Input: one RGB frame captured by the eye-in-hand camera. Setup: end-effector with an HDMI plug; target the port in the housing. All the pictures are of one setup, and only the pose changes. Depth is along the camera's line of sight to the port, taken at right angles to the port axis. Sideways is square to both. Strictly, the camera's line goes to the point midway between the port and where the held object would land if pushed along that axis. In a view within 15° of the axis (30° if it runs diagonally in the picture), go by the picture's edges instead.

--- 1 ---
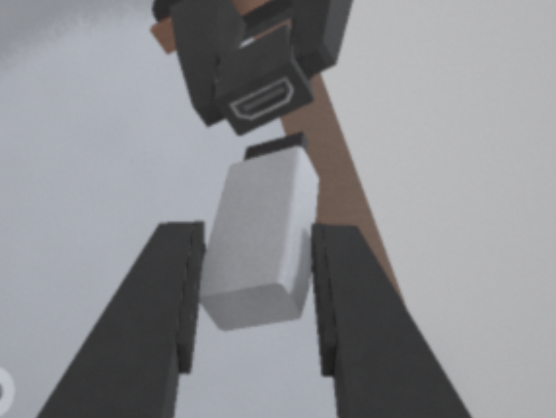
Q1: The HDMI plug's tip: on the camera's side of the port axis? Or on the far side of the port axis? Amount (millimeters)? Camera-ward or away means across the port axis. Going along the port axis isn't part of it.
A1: Far side, 2.5 mm

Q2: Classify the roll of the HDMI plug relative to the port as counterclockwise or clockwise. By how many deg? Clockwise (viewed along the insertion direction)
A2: Clockwise, 5.3 deg

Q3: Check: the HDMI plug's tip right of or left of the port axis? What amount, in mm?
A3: Right, 3.2 mm
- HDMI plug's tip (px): (278, 146)
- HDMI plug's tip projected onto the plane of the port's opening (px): (277, 109)

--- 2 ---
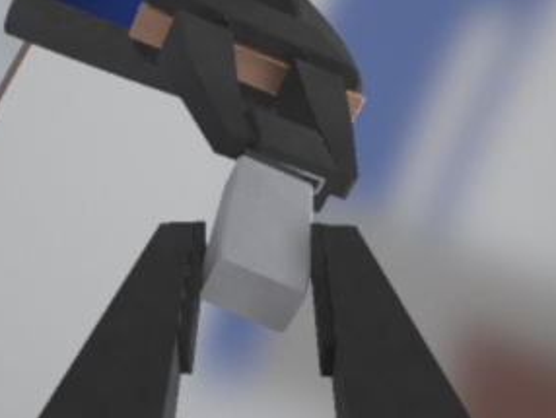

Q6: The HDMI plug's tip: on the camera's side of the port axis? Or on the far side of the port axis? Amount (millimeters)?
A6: Camera's side, 9.4 mm

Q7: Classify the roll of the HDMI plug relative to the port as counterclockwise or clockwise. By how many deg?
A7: Counterclockwise, 1.2 deg

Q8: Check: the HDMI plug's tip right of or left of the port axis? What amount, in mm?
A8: Left, 3.9 mm
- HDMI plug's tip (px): (270, 167)
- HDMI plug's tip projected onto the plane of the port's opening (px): (265, 152)

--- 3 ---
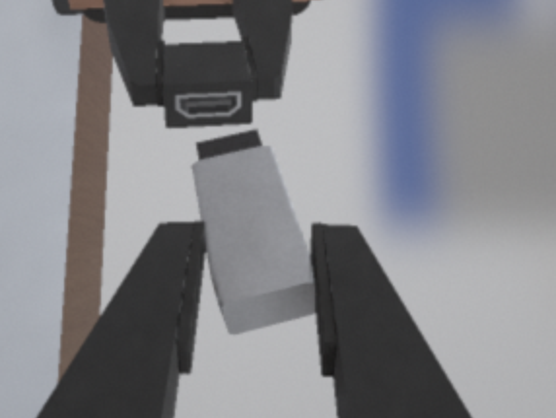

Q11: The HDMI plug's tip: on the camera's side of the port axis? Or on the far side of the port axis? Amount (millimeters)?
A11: Far side, 0.5 mm

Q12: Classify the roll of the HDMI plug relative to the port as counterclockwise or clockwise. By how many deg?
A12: Counterclockwise, 8.4 deg

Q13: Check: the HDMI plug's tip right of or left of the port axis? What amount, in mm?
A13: Right, 3.4 mm
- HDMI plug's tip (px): (227, 142)
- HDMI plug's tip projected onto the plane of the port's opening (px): (222, 105)

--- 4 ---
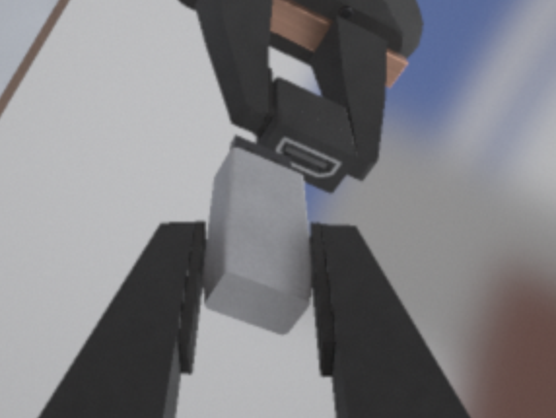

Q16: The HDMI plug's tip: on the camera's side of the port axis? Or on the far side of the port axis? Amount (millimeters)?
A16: Camera's side, 7.5 mm

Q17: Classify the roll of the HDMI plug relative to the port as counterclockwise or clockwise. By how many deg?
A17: Counterclockwise, 0.7 deg

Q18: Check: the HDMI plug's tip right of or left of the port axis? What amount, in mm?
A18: Left, 11.1 mm
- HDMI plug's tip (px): (258, 152)
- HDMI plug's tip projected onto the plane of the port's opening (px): (259, 136)

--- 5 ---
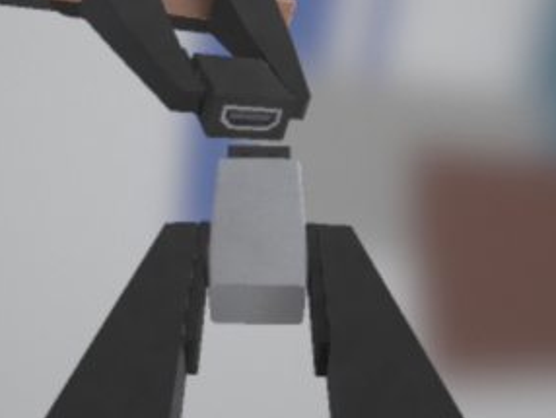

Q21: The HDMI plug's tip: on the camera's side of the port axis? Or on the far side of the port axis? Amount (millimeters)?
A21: Camera's side, 3.5 mm

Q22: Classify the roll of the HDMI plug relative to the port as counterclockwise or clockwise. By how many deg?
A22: Counterclockwise, 14.9 deg

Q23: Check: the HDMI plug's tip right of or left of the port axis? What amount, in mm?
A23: Left, 2.6 mm
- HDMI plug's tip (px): (258, 152)
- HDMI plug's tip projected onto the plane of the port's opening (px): (236, 114)

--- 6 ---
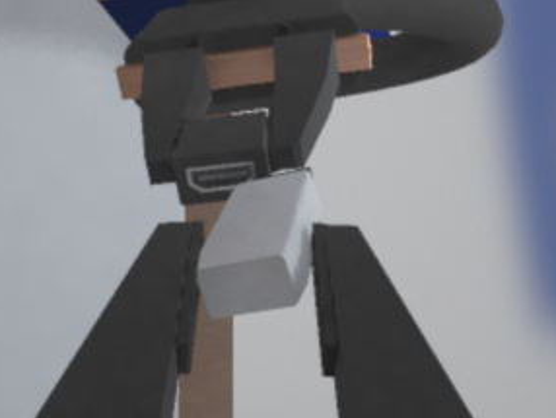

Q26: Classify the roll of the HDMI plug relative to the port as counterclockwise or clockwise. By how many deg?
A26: Counterclockwise, 9.4 deg

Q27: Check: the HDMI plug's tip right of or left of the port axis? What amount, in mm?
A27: Right, 14.4 mm
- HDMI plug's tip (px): (283, 181)
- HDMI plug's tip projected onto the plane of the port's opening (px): (283, 179)

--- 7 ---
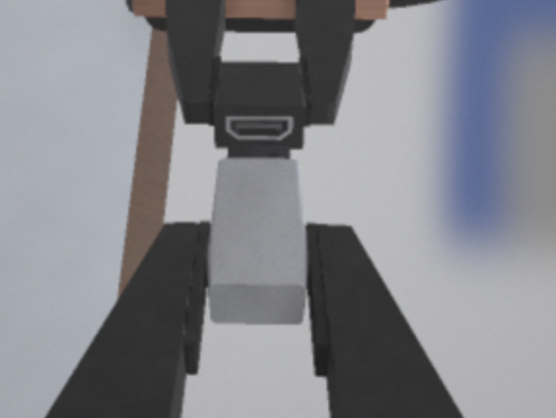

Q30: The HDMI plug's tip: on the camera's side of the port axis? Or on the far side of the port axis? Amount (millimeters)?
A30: 0.0 mm

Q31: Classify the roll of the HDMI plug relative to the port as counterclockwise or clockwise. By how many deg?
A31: 0.0 deg

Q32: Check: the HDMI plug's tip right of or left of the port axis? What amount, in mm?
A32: 0.0 mm
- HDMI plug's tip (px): (258, 152)
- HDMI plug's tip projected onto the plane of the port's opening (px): (259, 128)

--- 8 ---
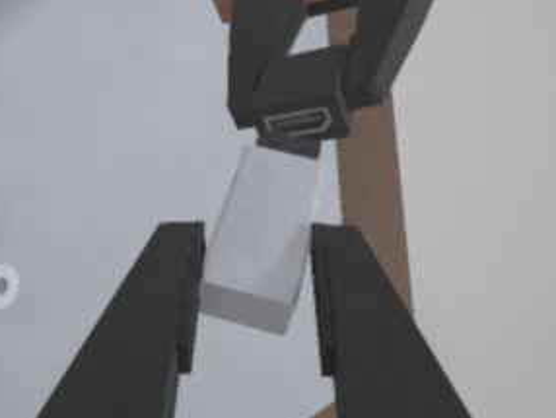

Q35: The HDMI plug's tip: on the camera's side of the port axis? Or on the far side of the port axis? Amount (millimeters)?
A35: Camera's side, 1.7 mm

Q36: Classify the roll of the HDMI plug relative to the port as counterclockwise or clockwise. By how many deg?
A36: Clockwise, 27.3 deg

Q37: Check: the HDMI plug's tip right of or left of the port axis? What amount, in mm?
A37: Left, 0.7 mm
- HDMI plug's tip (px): (290, 142)
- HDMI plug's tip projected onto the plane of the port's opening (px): (296, 117)
